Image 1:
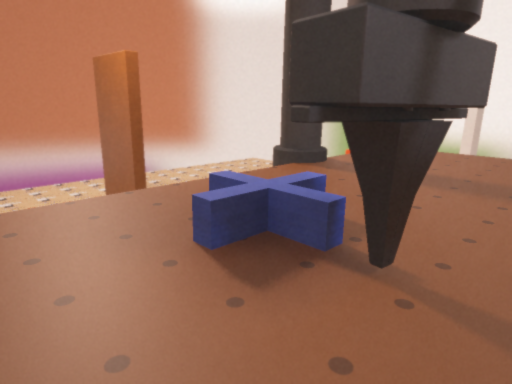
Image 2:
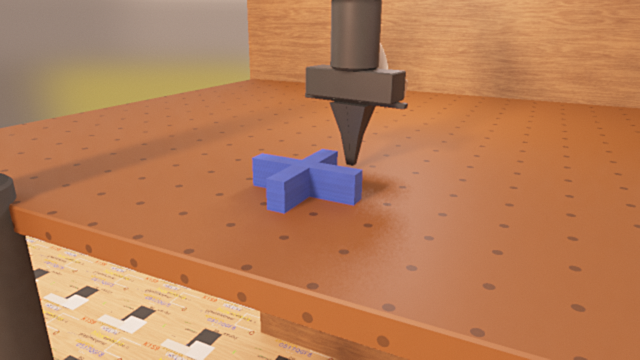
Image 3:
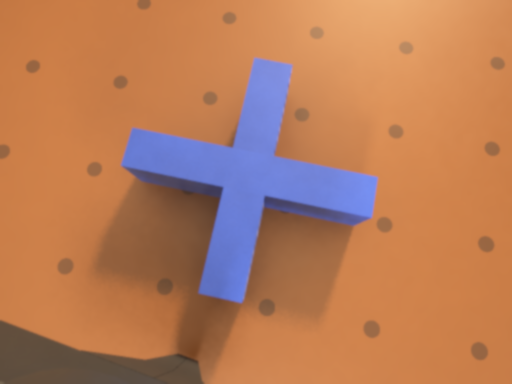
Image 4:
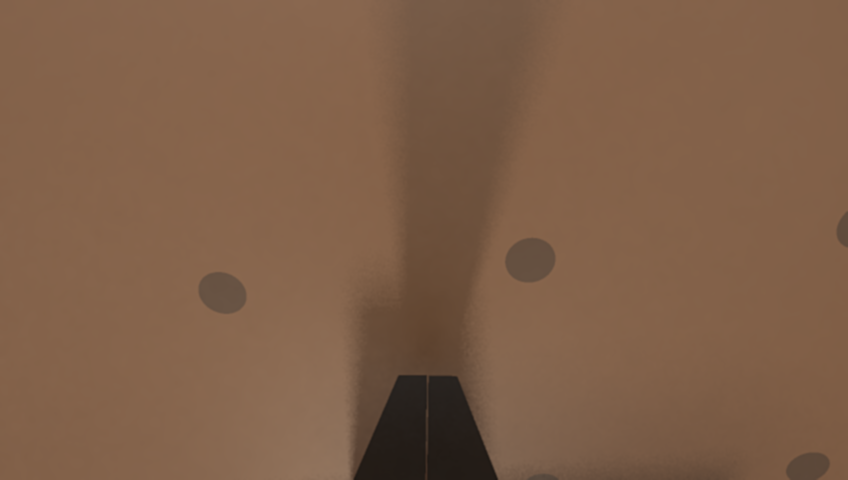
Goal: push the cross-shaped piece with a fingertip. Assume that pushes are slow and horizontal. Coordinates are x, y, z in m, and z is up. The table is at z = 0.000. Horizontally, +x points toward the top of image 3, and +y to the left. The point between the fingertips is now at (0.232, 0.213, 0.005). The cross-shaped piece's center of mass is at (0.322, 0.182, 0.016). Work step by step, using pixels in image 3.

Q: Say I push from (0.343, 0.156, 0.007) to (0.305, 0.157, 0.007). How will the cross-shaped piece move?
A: Center of mass: (249, 179)
Path: (298, 146) to (298, 215)
Looking along the push, its line passes 0.026 m left of the center of mass.
Pushing on the left turns it clockwise.
Answer: It slides, and turns clockwise by about 25° (seen from above).
